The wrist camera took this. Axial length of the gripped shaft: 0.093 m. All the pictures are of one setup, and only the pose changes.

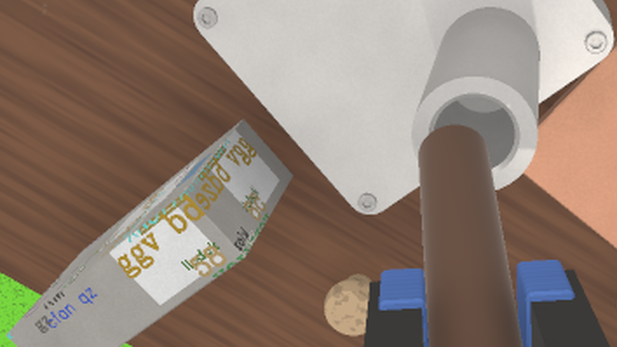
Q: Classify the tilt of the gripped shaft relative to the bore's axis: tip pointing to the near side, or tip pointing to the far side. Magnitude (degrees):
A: Near side, 6.1°

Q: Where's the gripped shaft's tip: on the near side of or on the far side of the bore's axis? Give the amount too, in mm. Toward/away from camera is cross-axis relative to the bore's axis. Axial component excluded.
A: Far side, 3.8 mm
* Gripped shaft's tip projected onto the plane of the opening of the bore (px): (453, 149)
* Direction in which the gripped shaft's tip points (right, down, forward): [0.05, -0.61, 0.79]

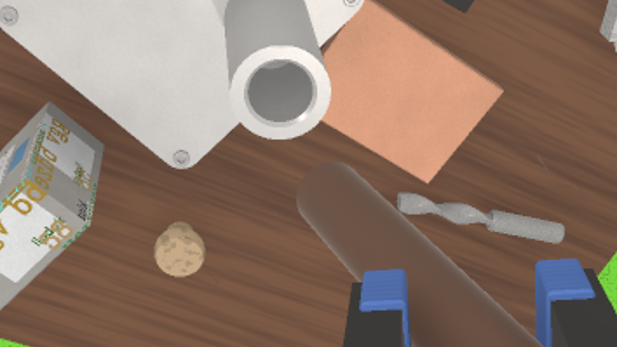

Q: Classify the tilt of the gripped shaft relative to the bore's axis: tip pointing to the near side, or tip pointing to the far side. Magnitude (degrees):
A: Far side, 1.7°
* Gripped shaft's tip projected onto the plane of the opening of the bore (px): (301, 90)
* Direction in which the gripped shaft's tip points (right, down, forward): [-0.38, -0.46, 0.80]

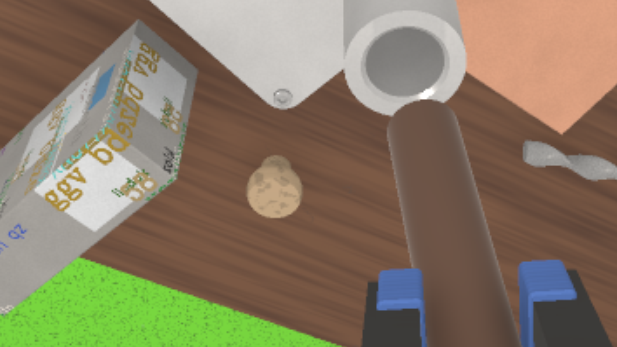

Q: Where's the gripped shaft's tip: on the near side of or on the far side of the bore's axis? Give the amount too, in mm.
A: Far side, 5.2 mm
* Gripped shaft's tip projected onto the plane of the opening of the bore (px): (416, 83)
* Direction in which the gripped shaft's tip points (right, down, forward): [-0.07, -0.70, 0.71]
